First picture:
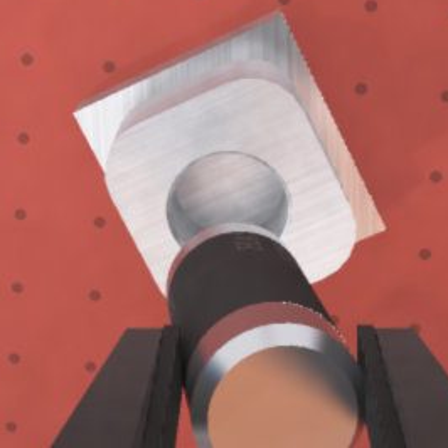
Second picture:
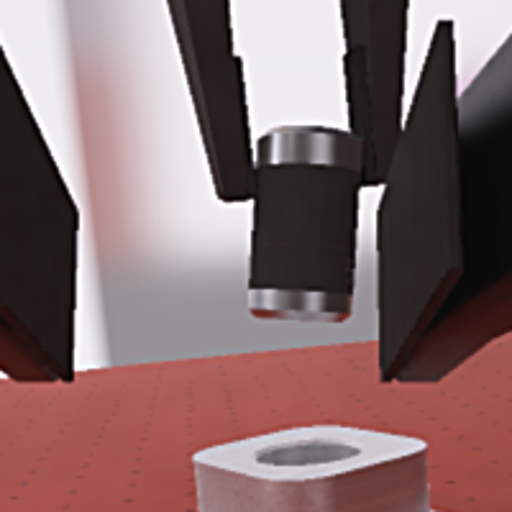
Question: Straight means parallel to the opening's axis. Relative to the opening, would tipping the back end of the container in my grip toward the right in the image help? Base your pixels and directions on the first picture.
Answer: No
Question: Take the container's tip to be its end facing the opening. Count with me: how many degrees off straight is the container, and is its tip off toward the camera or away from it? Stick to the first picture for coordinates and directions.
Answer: 3 degrees, away from the camera.
